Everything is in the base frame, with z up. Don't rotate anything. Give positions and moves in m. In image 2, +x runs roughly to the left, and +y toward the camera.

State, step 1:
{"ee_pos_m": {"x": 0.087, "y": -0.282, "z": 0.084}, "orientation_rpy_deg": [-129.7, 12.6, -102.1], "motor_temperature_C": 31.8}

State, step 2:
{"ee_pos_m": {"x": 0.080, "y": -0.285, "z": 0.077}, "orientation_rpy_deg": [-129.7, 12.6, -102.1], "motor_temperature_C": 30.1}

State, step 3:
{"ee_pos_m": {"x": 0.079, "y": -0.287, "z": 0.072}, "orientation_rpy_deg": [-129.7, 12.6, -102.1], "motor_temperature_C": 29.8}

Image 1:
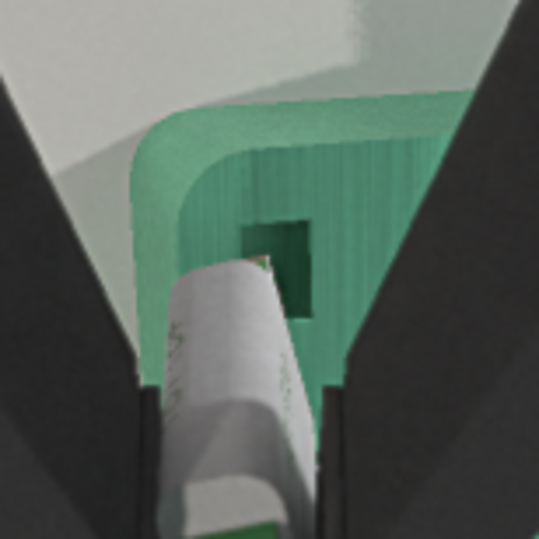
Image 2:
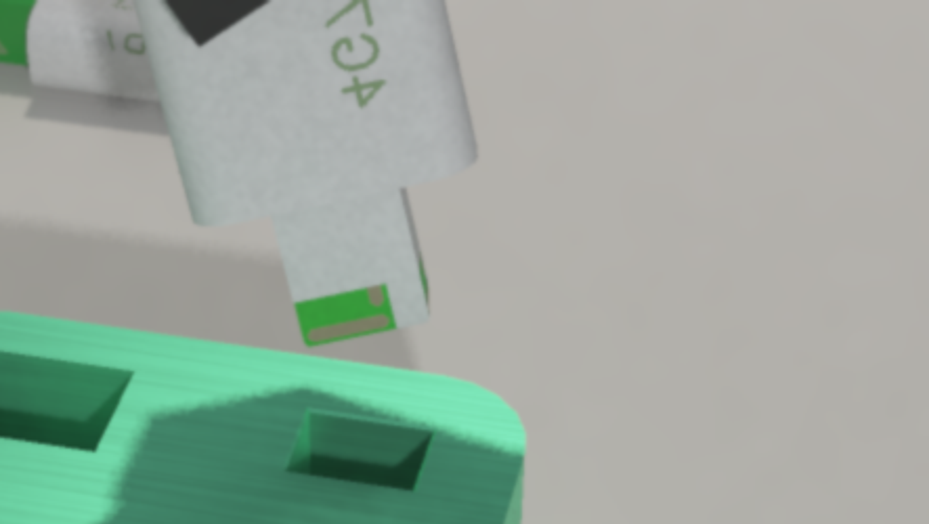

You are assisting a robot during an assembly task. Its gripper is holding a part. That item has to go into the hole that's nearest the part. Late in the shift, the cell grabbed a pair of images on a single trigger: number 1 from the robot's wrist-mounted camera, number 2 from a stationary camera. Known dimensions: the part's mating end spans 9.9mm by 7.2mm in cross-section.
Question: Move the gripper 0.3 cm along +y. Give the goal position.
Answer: {"x": 0.079, "y": -0.284, "z": 0.072}
